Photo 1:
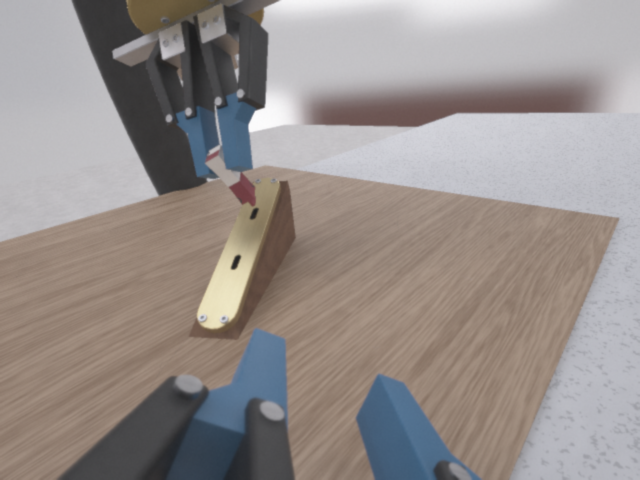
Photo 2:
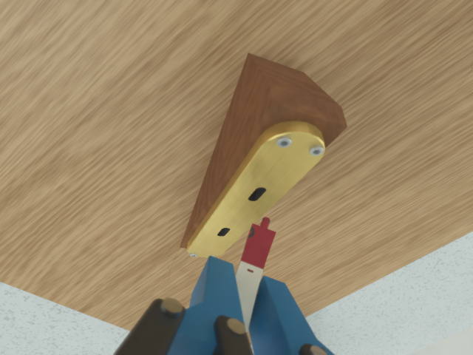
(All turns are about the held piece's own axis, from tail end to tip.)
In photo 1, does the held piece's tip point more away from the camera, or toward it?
Away
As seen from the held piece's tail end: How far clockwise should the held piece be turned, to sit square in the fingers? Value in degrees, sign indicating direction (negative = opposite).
+14.9
